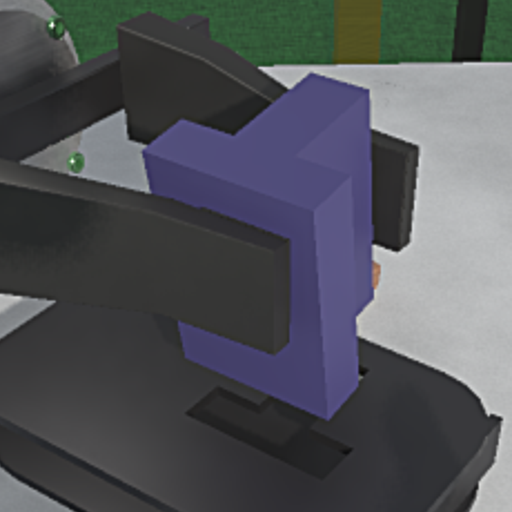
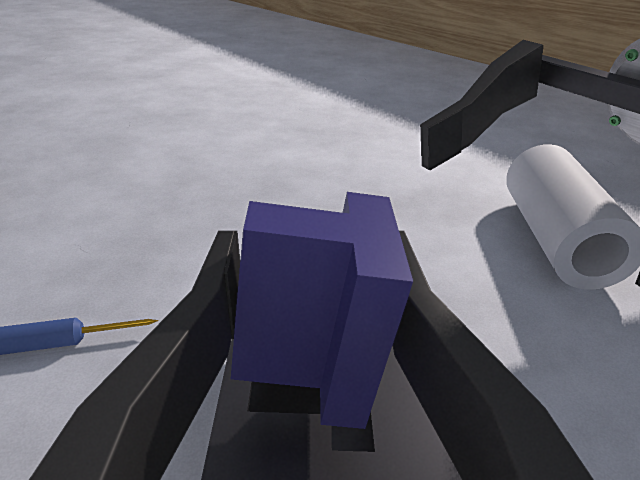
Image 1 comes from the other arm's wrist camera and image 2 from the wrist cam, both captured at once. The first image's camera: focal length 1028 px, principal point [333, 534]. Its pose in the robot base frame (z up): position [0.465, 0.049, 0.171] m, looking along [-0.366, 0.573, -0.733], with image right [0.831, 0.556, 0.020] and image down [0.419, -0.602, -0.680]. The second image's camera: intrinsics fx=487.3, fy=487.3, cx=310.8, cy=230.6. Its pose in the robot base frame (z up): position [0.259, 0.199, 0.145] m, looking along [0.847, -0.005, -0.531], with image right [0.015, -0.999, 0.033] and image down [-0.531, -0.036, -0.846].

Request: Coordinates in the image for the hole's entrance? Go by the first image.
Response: [300, 400]
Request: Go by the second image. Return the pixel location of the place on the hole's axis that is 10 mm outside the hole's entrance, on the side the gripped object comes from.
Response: [310, 373]
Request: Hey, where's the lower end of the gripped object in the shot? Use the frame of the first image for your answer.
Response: [303, 336]
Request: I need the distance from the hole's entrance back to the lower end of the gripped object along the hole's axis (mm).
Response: 14
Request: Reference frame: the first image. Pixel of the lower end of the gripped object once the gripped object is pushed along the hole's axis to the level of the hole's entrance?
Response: [303, 388]
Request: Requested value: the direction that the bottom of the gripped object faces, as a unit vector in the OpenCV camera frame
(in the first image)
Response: [0.04, 0.61, 0.79]
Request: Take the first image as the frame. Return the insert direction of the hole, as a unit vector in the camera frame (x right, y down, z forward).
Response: [-0.02, 0.68, 0.73]
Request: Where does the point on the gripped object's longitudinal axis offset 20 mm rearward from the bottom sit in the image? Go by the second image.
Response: [306, 316]
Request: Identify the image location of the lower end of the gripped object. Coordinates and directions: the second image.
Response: [297, 367]
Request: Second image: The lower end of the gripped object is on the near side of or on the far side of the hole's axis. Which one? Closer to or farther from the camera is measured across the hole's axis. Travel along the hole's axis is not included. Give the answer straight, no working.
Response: Near side
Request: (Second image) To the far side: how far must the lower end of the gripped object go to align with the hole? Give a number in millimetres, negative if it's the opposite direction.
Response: +2
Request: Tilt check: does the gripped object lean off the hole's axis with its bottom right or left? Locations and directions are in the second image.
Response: Left
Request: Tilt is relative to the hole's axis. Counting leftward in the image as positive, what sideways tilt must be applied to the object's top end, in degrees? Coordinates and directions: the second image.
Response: 6°
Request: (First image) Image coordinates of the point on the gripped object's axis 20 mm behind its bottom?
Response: [296, 262]
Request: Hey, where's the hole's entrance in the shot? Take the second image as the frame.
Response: [309, 395]
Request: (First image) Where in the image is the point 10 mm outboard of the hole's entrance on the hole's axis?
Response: [300, 365]
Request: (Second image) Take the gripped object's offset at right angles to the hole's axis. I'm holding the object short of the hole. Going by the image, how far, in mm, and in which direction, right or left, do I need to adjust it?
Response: 4 mm, right
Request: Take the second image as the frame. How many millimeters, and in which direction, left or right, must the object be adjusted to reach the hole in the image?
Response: 4 mm, right
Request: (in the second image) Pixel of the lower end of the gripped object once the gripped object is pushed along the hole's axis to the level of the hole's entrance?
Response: [296, 400]
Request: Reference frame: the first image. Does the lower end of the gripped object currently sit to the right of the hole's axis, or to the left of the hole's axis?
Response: Right
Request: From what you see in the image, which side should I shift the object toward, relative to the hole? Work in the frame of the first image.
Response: The left
